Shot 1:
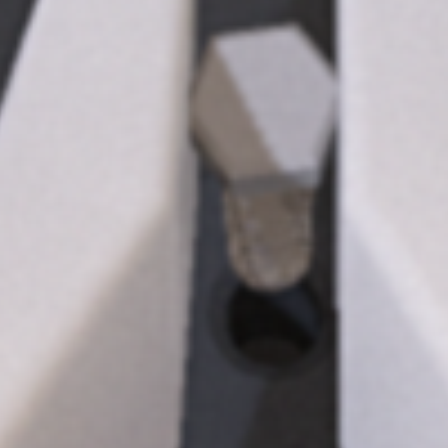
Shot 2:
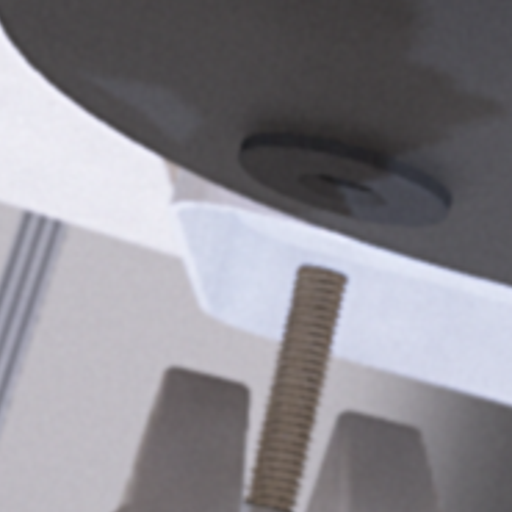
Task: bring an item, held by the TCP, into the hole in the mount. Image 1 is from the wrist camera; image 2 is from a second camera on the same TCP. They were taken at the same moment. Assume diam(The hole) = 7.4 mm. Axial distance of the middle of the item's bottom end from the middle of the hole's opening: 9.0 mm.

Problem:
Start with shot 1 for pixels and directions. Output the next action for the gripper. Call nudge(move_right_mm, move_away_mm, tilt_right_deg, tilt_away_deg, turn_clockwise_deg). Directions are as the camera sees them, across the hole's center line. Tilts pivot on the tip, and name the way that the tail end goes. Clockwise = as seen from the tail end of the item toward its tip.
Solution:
nudge(0.7, -1.4, 2, 1, 0)
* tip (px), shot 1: (270, 250)
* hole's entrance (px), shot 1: (275, 311)
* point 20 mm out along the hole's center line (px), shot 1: (283, 216)
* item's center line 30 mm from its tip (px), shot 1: (263, 96)
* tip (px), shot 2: (323, 272)
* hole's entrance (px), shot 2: (341, 190)
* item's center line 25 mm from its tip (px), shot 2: (270, 503)
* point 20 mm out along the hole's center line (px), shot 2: (292, 367)
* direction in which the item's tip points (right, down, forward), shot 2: [0.22, -0.92, 0.32]
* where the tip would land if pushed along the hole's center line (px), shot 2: (344, 194)
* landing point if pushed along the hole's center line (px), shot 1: (267, 291)
